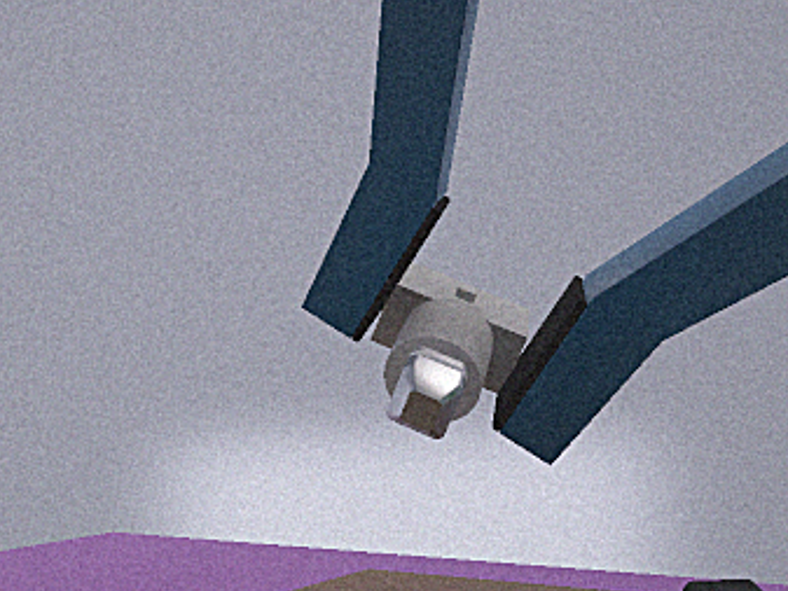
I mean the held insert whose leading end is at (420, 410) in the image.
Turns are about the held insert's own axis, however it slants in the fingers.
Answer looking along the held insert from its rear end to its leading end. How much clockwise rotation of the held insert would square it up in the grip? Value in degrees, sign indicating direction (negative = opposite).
-10
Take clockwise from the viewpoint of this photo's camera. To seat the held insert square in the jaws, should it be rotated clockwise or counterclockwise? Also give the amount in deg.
Clockwise, 10°
